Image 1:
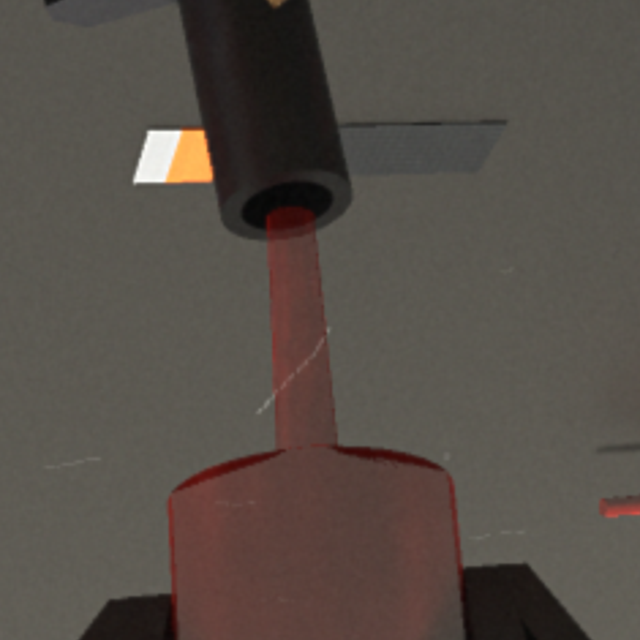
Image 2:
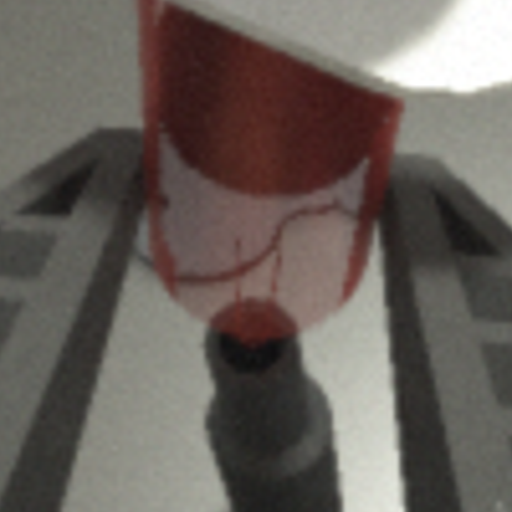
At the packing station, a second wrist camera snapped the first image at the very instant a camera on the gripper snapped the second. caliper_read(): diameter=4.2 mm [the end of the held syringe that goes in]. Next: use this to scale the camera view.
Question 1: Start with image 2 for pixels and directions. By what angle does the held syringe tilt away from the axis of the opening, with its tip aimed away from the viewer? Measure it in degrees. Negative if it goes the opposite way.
2

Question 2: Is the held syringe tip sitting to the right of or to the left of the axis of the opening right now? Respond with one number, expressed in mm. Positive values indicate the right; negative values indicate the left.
0.3

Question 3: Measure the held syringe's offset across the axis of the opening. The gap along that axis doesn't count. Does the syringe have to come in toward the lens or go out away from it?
in

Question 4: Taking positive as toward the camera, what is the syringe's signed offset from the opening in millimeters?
-1.1 mm

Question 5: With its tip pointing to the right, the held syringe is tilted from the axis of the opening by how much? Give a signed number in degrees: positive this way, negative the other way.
-7

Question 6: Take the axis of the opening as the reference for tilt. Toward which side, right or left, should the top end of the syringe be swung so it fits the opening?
left
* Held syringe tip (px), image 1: (290, 218)
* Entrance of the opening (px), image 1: (287, 206)
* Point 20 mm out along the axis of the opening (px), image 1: (342, 467)
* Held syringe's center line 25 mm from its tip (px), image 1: (315, 554)
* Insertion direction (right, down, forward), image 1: [-0.19, -0.93, 0.33]
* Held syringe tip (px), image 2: (251, 329)
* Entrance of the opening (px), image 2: (251, 342)
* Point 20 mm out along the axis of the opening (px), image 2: (231, 252)
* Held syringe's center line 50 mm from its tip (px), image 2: (276, 51)
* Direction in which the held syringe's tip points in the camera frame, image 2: [-0.04, 0.51, 0.86]
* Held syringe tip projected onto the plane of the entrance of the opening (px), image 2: (251, 331)
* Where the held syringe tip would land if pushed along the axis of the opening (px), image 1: (289, 214)

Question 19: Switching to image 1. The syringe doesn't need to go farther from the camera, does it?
No, it doesn't.

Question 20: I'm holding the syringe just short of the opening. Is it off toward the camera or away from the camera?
It's off away from the camera.
